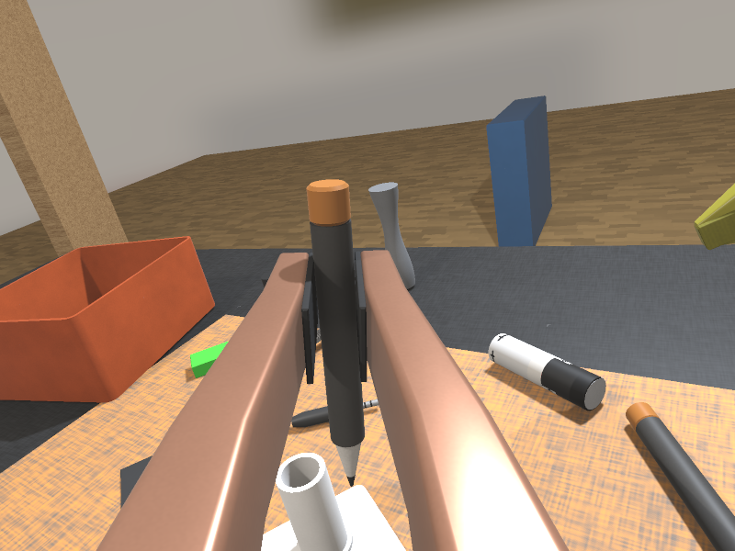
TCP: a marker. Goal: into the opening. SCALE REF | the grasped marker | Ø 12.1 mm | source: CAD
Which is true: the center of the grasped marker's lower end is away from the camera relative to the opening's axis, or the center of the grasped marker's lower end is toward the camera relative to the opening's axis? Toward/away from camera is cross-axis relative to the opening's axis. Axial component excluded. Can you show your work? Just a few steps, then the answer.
Lower end at (351, 485), opening at (300, 471)
Gap along the axis ≈ 0.2 mm
Pushed straight in, it lands at (351, 485)
Its miss has a component of 32.1 px toward the camera
Scale that way ≈ 1.92 px/mm
Offset = 32.1 / 1.92 = 16.7 mm
So: Toward
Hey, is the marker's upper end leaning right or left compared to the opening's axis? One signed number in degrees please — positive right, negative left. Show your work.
Lower end at (351, 485)
50 mm back along its center line: (342, 369)
If it were straight, that would be at (319, 374)
The difference has a component of 23.1 px right
At about 3.05 px/mm, that's 23.1 / 3.05 = 7.6 mm
Its upper end leans asin(7.6 / 50) = 9° that way, so its lower end points left
So: 9
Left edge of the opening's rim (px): (281, 479)
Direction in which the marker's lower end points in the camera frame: [0.05, 0.92, 0.38]
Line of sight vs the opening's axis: 48°
